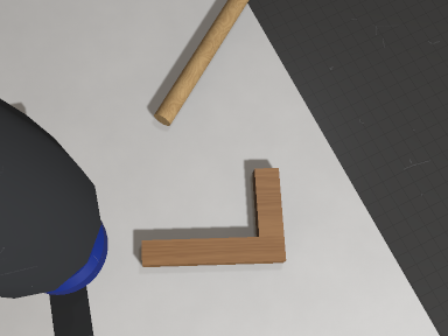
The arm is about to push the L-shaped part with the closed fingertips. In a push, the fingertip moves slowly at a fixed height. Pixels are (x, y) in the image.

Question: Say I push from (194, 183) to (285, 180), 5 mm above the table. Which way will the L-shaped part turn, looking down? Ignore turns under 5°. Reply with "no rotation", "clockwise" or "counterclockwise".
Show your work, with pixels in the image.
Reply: In the image, it goes mostly right.
The center of mass is at (231, 235).
The push's line passes above the center of mass.
Pushing right, above the center of mass, turns it clockwise.
Answer: clockwise
